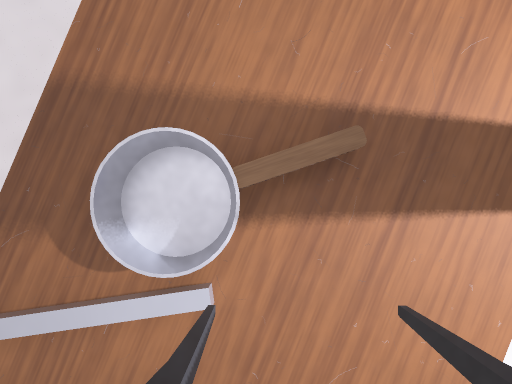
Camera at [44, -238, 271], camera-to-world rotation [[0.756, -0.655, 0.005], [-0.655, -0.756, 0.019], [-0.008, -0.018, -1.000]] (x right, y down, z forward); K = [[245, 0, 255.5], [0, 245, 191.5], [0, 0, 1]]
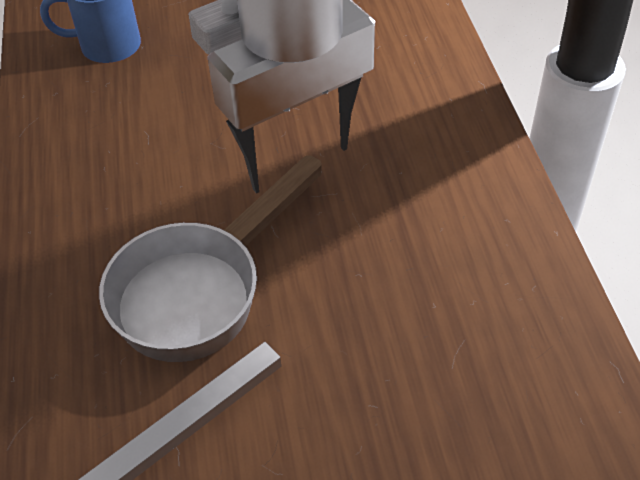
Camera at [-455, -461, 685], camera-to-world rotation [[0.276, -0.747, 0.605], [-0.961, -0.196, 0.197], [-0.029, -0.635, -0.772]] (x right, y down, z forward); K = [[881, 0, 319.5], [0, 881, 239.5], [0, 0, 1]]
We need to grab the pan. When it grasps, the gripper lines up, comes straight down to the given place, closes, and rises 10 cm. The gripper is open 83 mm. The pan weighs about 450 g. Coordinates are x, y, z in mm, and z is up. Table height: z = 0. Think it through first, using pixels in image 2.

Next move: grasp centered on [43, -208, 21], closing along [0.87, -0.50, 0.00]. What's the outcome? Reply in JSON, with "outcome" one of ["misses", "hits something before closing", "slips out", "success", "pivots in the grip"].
Open fingertips: [198, 264] and [262, 217]
Their height above the table: 21 mm
Way in: a finger hits the pan at [260, 209].
Answer: {"outcome": "hits something before closing"}
